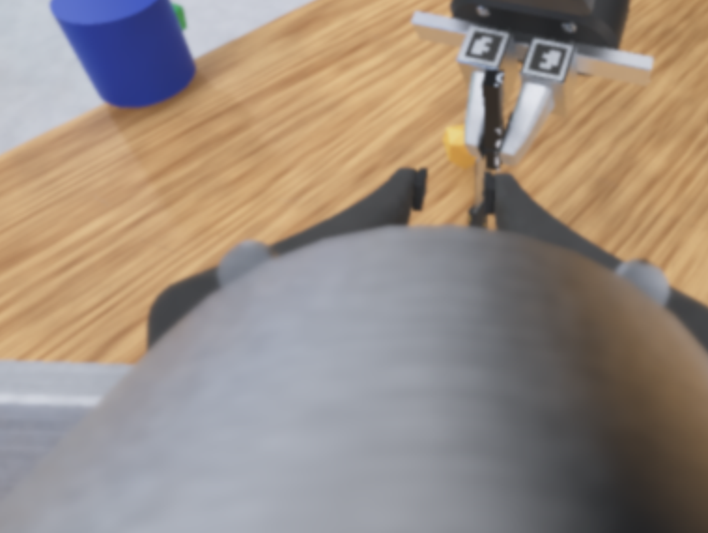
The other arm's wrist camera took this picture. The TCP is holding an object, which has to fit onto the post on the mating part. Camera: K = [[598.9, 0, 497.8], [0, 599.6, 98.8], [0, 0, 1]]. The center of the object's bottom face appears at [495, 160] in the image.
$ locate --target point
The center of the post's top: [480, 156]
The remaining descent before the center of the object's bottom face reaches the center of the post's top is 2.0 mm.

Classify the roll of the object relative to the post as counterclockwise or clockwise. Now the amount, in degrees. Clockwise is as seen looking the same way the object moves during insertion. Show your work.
Across its leading end, its midline runs from [488, 159] to [501, 160]
Matched to the post, that would run from [489, 157] to [501, 162]
So it's rolled about 21° counterclockwise
Answer: Counterclockwise, 21 degrees
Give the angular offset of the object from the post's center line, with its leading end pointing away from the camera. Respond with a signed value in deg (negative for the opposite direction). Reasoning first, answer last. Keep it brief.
If it were straight, the object would be seen about 41° from end-on
It's seen about 42° from end-on
Its rear end leans 42 - 41 = 1° away from the camera, so its leading end points toward the camera
Answer: -1
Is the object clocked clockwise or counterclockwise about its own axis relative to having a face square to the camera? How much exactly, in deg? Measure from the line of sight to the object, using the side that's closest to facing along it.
Clockwise, 12 degrees
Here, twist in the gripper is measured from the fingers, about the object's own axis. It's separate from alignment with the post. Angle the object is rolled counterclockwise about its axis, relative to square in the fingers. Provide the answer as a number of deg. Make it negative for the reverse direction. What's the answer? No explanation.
9
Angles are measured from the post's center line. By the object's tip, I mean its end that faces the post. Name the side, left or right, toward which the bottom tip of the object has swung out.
right
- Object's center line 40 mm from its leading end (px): [492, 79]
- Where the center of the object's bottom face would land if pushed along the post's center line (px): [494, 163]
